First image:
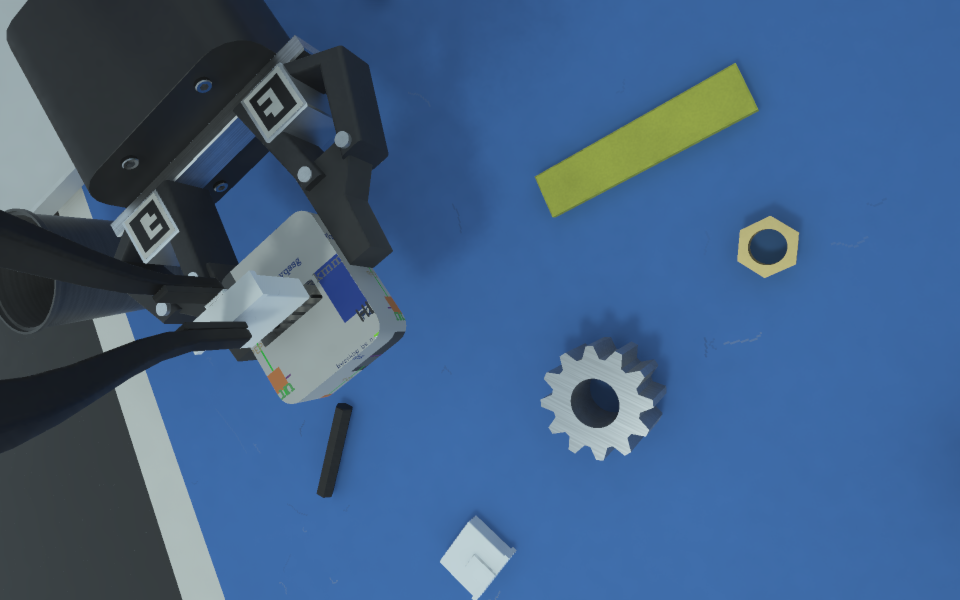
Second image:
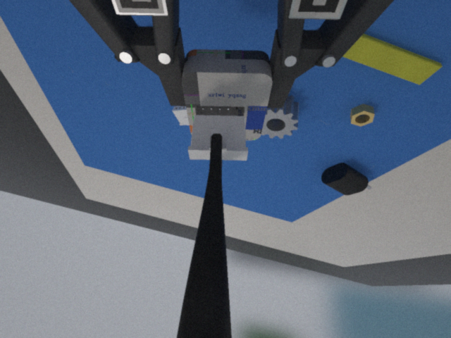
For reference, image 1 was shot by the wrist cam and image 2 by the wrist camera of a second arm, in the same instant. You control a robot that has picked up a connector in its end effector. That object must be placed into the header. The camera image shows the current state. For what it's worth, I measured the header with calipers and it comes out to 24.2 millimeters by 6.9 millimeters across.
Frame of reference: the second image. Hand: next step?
It's lined up and straight, so push it straight in.
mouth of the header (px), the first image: (287, 313)
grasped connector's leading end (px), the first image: (275, 313)
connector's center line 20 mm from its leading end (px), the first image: (223, 313)
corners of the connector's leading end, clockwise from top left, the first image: (240, 328), (298, 277), (310, 297), (251, 348)
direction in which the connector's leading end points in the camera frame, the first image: [0.34, 0.02, 0.94]
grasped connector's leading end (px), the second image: (219, 120)
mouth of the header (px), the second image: (219, 111)
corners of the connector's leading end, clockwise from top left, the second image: (193, 114), (245, 115), (243, 125), (195, 124)
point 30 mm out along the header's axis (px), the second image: (217, 162)
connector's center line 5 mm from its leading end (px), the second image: (219, 128)
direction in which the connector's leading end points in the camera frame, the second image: [0.02, -0.86, 0.52]
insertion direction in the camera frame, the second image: [0.02, -0.86, 0.52]
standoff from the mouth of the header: 5.7 mm
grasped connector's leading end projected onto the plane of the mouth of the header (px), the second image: (219, 111)
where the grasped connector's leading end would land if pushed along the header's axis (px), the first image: (287, 313)
